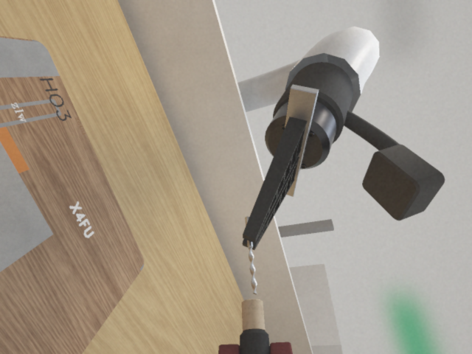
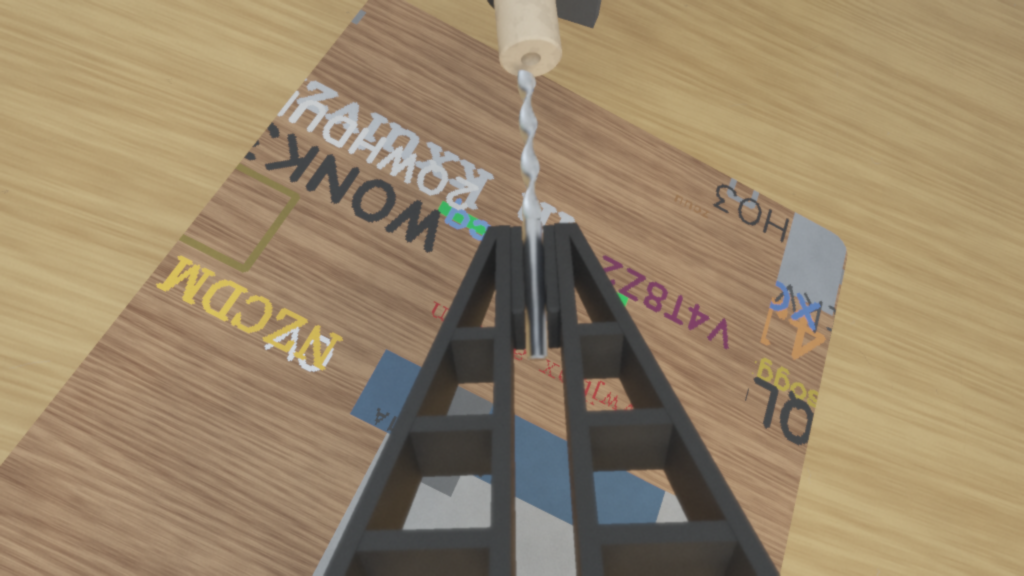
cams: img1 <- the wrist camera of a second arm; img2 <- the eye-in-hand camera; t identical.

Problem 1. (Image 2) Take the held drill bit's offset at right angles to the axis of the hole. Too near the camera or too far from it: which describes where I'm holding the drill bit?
Too near the camera.
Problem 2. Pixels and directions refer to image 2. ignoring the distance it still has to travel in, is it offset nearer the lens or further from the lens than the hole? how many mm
nearer the lens, 2 mm
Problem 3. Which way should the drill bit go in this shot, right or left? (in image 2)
It should go right.
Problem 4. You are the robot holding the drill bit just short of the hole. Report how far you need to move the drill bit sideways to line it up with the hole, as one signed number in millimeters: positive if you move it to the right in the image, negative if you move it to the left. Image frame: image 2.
+1 mm
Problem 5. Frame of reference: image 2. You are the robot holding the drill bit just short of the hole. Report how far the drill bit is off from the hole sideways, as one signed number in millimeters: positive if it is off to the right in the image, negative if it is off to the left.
-1 mm
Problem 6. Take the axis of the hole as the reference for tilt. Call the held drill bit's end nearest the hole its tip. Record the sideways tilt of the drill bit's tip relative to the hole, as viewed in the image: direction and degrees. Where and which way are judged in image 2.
Right, 3.4°
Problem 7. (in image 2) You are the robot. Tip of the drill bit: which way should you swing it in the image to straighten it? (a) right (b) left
b
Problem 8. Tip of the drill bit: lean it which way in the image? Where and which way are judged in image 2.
Left
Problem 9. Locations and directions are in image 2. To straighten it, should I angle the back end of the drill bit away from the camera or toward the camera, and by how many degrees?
Toward the camera, 1.6 degrees
